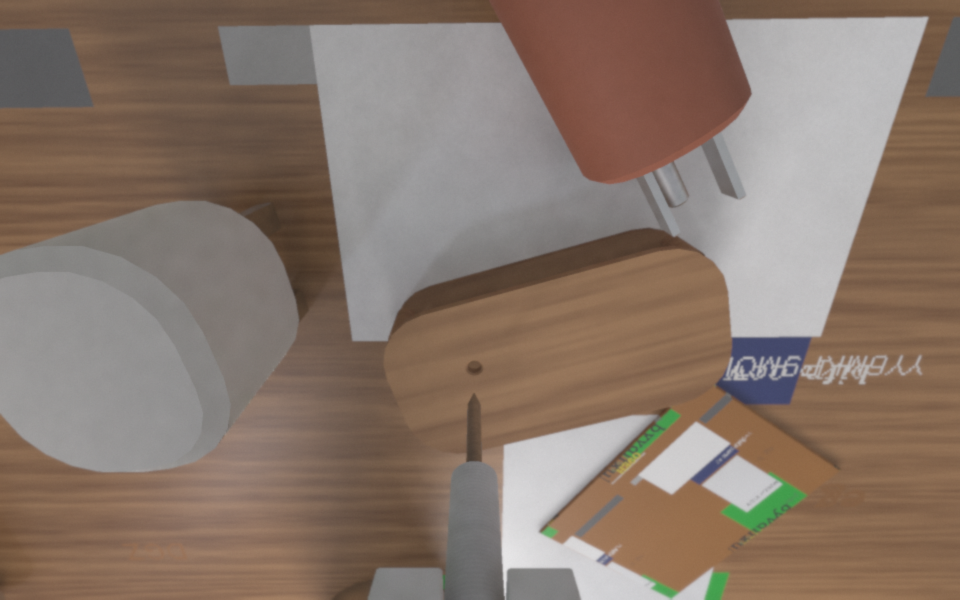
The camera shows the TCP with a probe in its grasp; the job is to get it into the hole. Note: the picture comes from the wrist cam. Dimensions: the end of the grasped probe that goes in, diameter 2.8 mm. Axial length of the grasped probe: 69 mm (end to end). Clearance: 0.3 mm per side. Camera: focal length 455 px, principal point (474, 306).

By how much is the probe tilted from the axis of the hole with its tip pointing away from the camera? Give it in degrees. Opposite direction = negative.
-1

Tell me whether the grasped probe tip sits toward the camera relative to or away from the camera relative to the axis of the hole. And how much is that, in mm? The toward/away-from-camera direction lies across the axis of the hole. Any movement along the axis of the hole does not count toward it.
away, 0.5 mm

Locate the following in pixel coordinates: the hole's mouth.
(474, 367)

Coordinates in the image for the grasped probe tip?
(474, 393)

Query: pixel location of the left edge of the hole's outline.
(467, 367)

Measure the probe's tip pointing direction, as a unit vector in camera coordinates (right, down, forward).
[0.00, -0.42, 0.91]

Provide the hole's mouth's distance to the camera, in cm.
10.7 cm

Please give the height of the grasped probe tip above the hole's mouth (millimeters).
9.6 mm

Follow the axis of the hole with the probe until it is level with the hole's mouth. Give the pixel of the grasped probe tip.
(474, 369)

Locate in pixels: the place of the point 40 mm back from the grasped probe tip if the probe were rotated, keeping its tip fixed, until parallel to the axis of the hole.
(473, 568)

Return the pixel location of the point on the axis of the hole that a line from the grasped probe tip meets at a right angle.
(474, 391)
